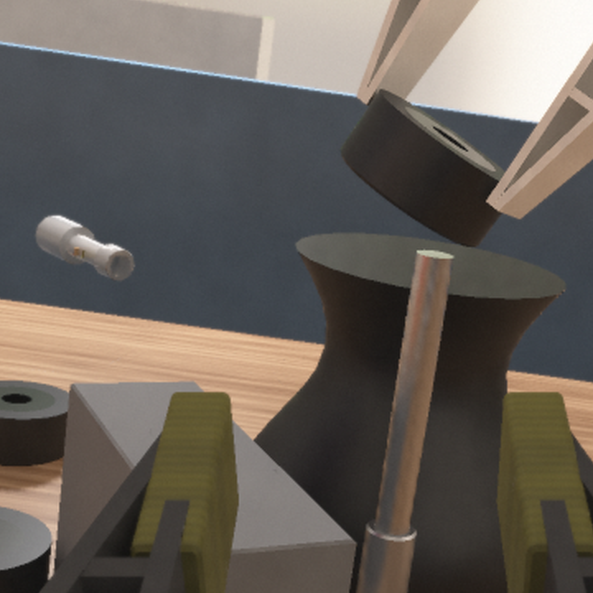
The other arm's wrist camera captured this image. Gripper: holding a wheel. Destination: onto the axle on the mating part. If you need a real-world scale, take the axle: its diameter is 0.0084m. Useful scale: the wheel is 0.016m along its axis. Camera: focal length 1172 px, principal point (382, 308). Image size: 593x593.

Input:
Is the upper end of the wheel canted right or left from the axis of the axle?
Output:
right
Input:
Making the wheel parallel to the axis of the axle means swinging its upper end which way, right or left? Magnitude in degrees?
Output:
left, 26 degrees
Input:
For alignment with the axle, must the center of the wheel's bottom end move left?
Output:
no
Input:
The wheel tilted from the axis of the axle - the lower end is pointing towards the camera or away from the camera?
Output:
away
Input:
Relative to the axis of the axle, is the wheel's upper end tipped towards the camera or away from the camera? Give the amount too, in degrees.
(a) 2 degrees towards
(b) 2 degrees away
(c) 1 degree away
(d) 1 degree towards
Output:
a
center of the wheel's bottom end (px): (408, 199)
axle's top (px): (435, 254)
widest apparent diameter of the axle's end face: 38 px
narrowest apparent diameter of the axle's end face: 7 px
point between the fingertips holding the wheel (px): (436, 156)
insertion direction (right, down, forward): [-0.14, 0.96, 0.23]
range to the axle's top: 26.2 cm
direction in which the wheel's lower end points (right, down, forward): [-0.56, 0.79, 0.24]
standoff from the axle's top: 11 mm
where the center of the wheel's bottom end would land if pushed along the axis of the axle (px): (400, 249)
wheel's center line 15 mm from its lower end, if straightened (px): (418, 131)
